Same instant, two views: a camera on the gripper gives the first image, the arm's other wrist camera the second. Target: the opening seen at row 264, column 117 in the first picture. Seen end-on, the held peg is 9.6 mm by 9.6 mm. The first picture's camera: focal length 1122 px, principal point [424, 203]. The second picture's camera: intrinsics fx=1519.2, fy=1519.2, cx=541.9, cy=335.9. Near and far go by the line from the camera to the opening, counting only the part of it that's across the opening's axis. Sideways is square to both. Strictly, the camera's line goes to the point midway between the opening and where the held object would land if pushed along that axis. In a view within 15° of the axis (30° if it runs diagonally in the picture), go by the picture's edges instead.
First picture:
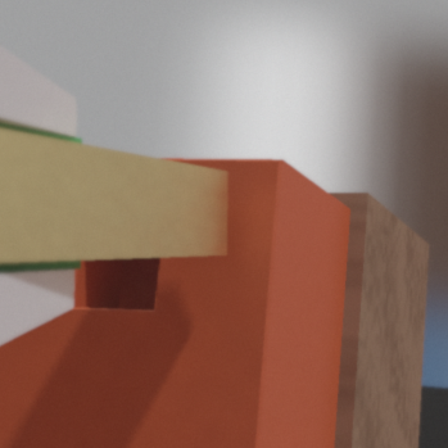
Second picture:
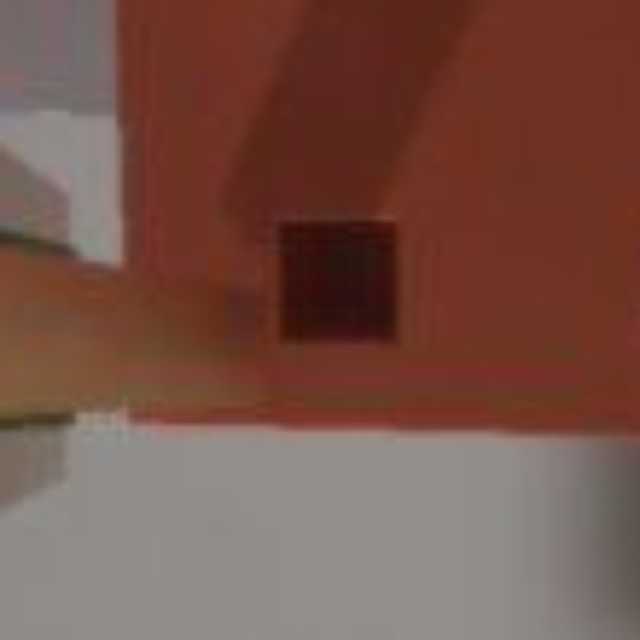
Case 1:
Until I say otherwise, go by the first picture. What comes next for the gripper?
Swing the held peg's rear end 8.0° up in the image and 5.7° away from the camera, pivoting on its leading end. Shift the held peg 8.7 mm down in the image and 7.8 mm away from the camera. Then push it straight in.
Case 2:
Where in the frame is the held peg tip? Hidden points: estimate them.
[189, 213]
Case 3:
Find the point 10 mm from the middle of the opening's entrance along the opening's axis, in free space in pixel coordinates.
[76, 251]
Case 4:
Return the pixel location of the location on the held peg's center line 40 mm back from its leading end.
[10, 200]
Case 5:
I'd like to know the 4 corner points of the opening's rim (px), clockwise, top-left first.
[82, 221], [162, 222], [153, 309], [72, 306]
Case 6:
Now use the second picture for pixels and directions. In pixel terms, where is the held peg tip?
[213, 350]
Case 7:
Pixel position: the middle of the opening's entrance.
[338, 281]
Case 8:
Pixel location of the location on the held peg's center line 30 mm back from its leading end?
[47, 338]
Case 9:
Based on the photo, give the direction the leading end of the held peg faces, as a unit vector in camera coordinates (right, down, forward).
[0.15, 0.03, 0.99]
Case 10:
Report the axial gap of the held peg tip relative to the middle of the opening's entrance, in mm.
3.6 mm
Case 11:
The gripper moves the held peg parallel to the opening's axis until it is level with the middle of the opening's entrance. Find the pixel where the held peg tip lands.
[226, 344]
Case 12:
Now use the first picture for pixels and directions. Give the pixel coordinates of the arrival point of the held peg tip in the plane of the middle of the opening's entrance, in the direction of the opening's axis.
[201, 219]
